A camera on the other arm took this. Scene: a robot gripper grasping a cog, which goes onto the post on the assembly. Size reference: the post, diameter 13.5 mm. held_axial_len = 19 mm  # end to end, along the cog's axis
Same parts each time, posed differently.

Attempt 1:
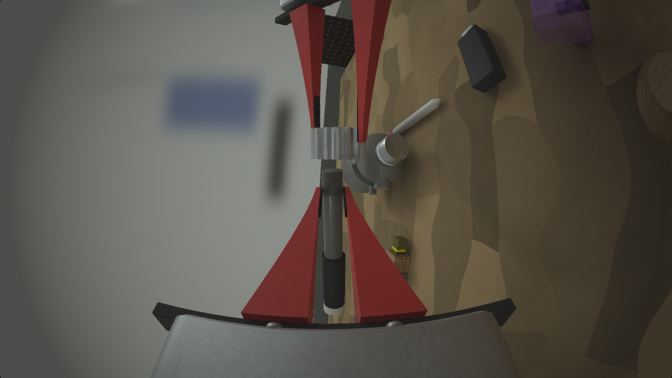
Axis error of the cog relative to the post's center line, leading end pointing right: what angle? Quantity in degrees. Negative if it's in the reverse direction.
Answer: 0
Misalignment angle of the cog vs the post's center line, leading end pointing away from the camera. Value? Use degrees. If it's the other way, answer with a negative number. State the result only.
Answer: -6
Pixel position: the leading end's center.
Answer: (338, 157)
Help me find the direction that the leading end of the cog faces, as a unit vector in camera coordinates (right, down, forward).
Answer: [0.00, 0.98, 0.19]

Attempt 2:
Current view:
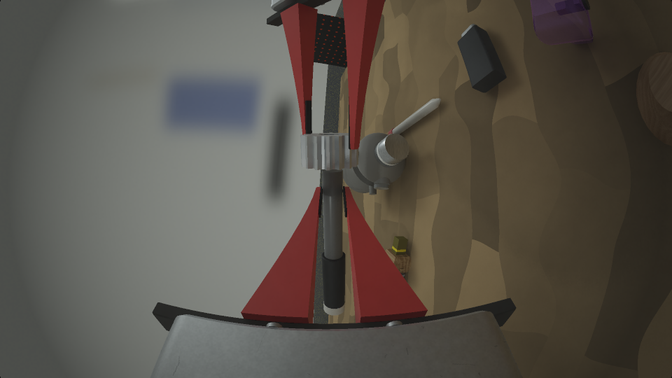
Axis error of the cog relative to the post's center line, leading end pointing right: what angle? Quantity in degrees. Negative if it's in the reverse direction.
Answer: 0
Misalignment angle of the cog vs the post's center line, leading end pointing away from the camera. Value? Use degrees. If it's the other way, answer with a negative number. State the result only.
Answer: 0
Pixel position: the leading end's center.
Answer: (329, 164)
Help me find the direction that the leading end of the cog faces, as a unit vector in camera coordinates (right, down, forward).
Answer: [0.01, 0.96, 0.28]

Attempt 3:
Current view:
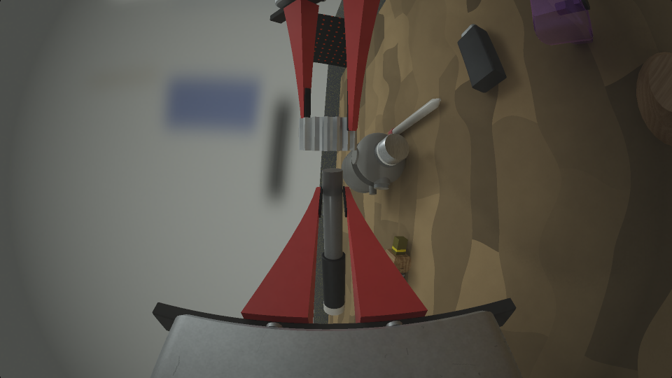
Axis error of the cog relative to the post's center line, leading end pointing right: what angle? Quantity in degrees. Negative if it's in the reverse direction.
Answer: -1
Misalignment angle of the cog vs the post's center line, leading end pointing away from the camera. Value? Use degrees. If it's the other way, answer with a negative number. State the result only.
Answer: -5
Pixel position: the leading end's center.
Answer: (327, 149)
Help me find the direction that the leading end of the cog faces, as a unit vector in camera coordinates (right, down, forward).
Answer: [-0.01, 0.98, 0.21]

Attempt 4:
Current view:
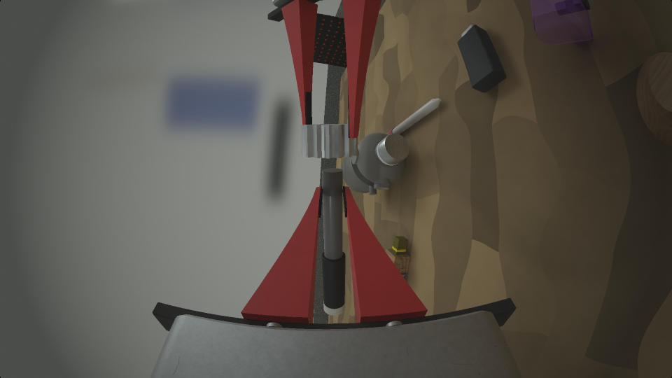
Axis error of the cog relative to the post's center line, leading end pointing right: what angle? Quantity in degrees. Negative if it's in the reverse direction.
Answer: 0
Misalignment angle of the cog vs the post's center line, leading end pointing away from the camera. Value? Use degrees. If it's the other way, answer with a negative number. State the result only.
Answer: 0
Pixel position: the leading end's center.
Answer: (329, 154)
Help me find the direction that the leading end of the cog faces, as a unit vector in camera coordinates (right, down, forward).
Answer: [0.01, 0.96, 0.28]

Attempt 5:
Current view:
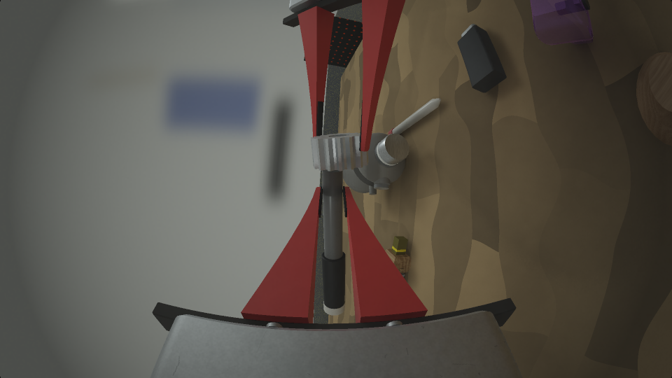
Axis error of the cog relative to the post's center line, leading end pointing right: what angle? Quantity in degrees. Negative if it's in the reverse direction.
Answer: 4
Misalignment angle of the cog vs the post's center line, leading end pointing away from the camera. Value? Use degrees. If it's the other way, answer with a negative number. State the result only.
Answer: 1
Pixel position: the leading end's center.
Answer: (341, 164)
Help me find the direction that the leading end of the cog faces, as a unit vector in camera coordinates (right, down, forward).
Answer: [0.08, 0.95, 0.30]

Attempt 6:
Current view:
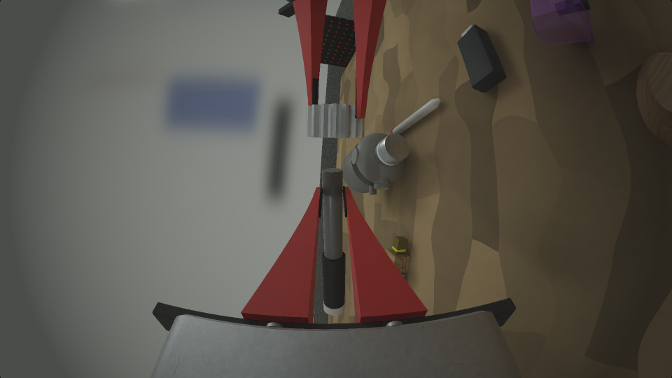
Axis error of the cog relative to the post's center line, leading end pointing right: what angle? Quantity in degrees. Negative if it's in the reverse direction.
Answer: -2
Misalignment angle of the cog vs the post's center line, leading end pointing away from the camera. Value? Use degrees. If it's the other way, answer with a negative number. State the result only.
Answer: -5
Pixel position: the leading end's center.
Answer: (335, 137)
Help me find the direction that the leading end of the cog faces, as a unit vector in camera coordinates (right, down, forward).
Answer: [-0.02, 0.98, 0.20]
